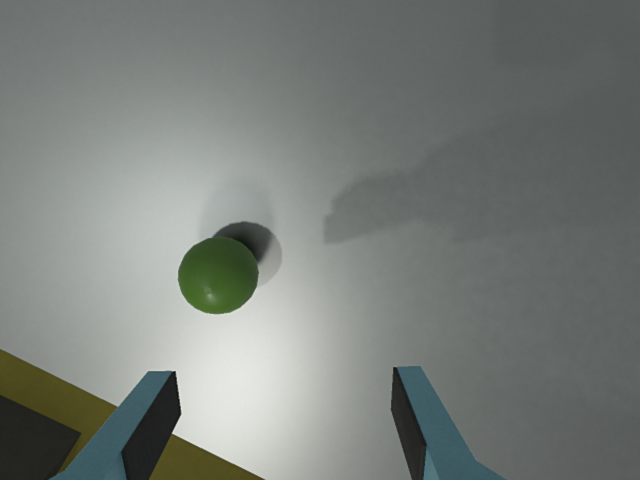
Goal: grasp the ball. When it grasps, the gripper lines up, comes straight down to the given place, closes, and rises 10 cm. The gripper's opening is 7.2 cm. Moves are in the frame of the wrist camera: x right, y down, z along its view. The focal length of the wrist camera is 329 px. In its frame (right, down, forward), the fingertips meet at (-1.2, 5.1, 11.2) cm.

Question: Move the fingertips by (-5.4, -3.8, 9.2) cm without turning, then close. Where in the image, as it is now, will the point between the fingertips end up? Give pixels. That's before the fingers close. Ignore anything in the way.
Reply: (213, 261)

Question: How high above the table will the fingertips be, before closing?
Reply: 3.1 cm

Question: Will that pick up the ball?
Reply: Yes.

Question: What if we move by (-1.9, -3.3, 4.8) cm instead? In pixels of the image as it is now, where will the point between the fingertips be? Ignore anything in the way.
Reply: (256, 278)

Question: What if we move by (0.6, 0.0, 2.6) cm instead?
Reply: (307, 362)

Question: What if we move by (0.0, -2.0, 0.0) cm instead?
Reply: (286, 331)

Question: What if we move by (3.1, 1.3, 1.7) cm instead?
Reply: (370, 402)

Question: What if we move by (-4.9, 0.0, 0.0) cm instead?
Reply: (141, 390)

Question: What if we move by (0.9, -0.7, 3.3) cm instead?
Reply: (314, 340)
